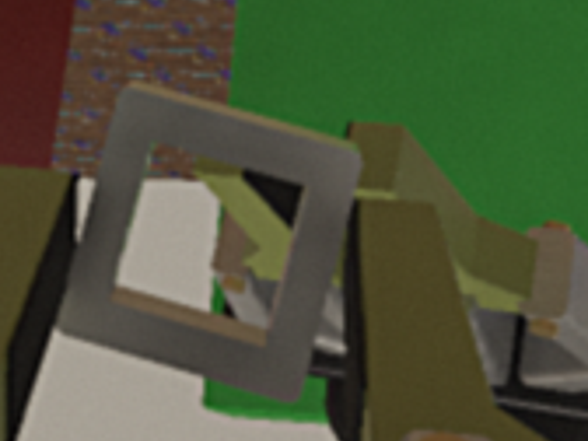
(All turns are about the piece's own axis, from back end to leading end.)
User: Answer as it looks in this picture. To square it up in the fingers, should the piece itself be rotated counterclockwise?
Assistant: Yes

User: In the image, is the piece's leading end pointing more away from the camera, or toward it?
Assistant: Away
